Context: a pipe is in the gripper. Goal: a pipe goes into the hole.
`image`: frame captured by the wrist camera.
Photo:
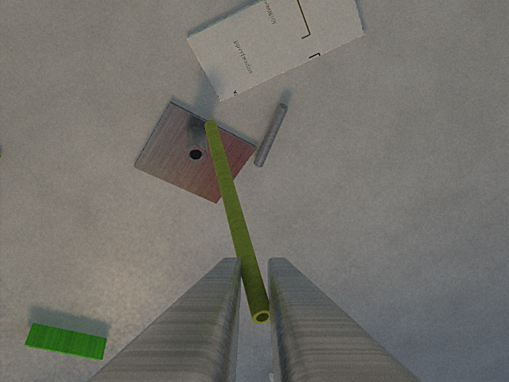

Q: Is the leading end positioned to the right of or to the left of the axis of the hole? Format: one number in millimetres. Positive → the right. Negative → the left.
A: 8
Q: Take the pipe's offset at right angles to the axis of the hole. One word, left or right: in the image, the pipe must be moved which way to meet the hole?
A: left
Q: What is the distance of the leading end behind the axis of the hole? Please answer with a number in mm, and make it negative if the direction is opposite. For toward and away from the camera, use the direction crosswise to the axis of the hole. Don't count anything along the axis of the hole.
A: -24
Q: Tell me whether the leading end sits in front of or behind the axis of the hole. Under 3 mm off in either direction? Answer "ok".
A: In front
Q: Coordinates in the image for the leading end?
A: (210, 125)
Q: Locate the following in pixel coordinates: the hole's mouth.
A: (195, 155)
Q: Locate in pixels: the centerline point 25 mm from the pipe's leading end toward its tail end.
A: (217, 149)
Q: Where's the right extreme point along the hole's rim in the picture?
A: (201, 155)
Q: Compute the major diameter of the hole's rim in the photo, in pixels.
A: 12
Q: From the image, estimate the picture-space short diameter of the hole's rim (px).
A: 10
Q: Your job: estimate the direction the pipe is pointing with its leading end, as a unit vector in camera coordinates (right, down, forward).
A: [-0.20, -0.58, 0.79]
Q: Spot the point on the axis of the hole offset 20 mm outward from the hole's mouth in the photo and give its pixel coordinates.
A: (195, 174)
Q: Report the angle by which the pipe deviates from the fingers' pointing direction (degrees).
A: 27
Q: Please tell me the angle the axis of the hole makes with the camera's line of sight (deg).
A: 31
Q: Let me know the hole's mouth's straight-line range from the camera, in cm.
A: 25.3 cm
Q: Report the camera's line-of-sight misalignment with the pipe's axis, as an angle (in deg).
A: 28
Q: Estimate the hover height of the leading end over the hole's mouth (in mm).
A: 10
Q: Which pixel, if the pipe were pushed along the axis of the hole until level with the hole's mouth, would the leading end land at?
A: (210, 117)
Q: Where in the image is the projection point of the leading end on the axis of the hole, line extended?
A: (195, 164)
